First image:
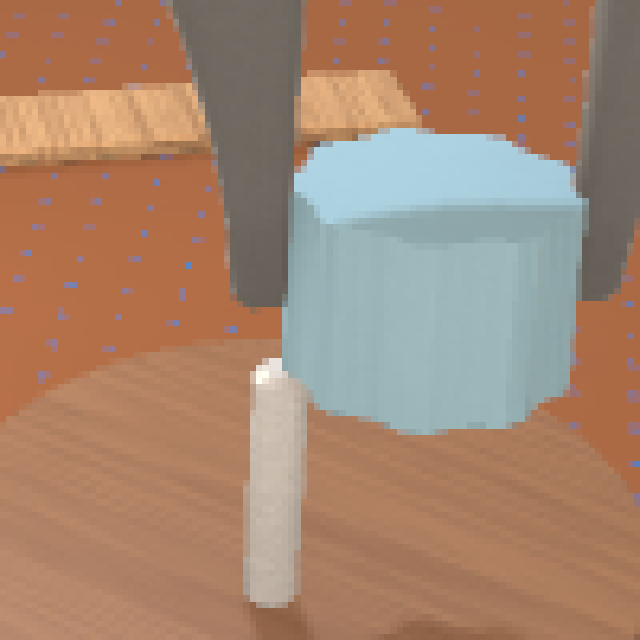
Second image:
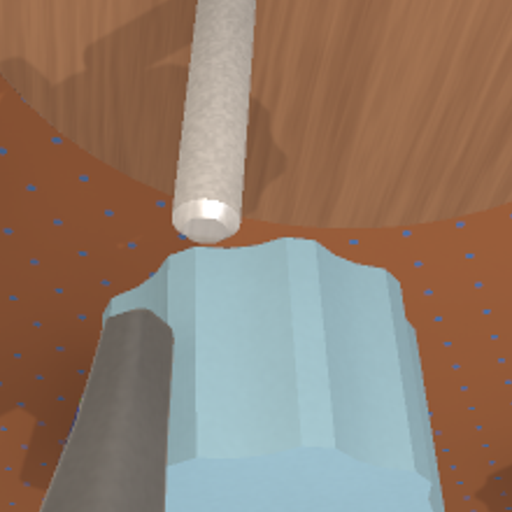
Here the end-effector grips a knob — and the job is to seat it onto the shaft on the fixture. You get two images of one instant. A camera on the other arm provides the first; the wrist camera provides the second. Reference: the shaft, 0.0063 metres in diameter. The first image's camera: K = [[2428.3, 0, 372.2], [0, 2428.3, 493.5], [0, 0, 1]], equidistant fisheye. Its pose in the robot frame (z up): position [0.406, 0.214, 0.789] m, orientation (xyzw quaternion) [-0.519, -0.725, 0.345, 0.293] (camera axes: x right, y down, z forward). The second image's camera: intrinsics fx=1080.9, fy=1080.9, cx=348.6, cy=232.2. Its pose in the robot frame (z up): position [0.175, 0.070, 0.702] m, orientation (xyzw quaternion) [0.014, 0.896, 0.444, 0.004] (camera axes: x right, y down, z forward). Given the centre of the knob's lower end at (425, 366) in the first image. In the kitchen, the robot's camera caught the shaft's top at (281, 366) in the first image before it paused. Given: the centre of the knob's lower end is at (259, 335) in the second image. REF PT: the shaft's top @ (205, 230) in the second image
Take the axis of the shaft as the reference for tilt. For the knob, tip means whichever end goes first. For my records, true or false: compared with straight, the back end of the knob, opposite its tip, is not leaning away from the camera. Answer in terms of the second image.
True
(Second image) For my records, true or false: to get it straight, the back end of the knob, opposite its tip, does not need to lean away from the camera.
False
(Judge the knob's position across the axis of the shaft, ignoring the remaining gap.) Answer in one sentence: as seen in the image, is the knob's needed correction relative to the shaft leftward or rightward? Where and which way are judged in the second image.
Its needed correction is leftward.
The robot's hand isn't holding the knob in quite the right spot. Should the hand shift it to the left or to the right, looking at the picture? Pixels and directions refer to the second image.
It should shift it to the left.
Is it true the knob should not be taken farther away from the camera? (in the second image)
Yes
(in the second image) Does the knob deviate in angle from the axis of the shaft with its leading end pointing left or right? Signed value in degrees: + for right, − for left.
-5
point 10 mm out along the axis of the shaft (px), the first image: (285, 290)
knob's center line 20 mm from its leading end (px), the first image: (436, 200)
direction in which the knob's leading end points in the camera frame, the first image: [-0.05, 0.86, 0.51]
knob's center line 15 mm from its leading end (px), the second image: (266, 467)
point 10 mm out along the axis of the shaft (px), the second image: (196, 322)
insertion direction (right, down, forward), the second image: [-0.01, -0.80, 0.61]
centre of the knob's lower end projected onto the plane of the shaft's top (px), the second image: (260, 320)
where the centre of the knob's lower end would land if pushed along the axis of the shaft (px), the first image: (424, 379)
